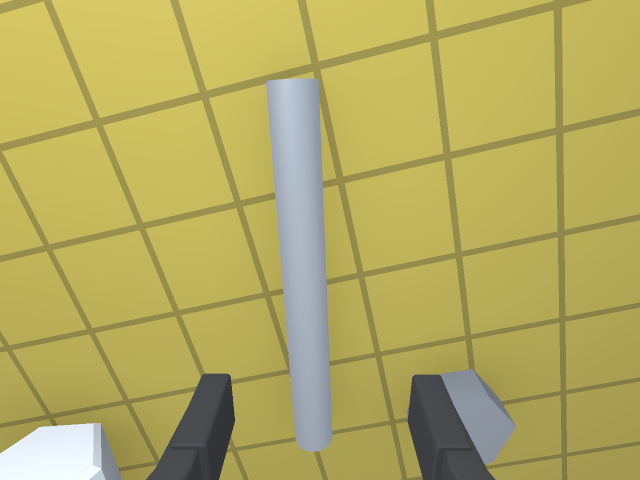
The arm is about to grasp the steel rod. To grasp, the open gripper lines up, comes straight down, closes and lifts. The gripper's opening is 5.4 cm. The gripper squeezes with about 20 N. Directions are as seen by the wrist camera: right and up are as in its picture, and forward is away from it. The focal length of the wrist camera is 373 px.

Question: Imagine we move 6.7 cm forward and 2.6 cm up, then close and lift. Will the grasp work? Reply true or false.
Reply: true

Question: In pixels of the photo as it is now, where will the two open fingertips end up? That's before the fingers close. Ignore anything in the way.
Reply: (264, 287) and (375, 287)

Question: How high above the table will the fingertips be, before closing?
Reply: 0.7 cm
